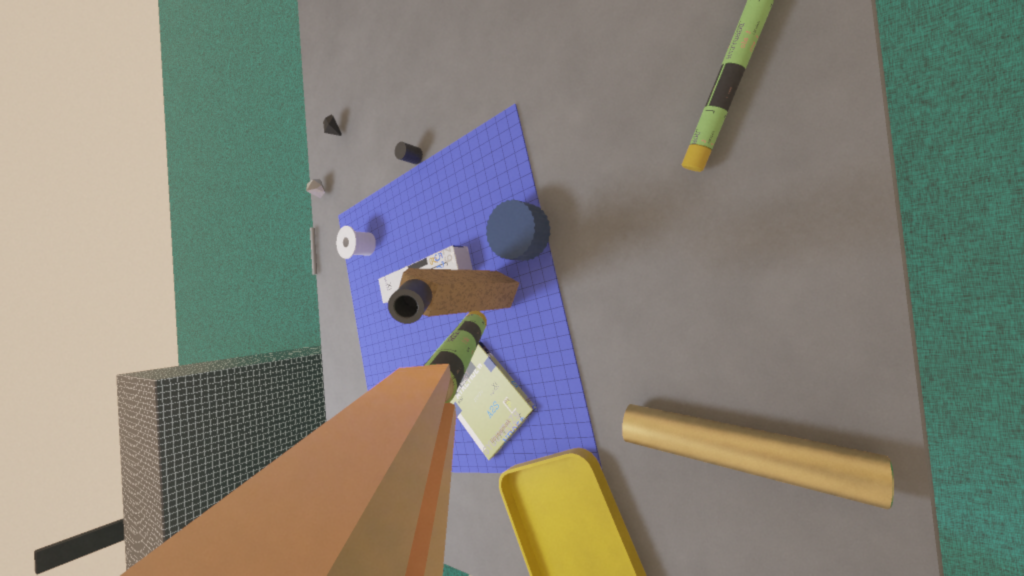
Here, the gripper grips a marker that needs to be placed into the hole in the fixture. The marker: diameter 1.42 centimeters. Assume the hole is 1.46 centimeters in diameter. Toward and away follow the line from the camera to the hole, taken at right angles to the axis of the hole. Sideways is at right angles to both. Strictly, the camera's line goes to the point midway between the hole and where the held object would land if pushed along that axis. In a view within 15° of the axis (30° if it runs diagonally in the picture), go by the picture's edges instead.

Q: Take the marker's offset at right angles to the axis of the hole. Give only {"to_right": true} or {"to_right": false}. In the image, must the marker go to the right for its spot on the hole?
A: {"to_right": false}
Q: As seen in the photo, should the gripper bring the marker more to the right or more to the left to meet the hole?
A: It should bring it more to the left.
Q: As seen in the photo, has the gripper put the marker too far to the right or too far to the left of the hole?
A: It has put it too far to the right.
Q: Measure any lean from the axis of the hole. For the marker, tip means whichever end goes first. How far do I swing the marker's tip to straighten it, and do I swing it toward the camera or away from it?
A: 9°, toward the camera
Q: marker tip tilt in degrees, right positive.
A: 6
